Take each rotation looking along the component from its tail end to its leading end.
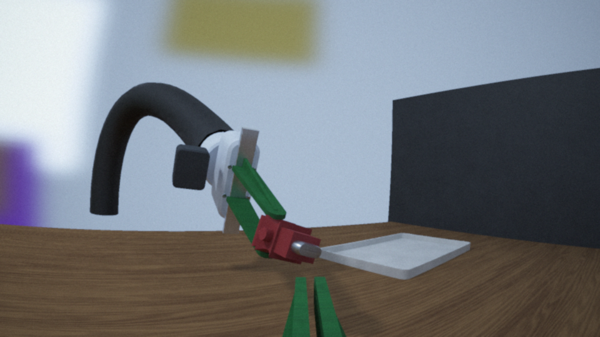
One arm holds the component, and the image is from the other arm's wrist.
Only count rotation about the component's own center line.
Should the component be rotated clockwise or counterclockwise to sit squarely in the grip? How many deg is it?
16° clockwise
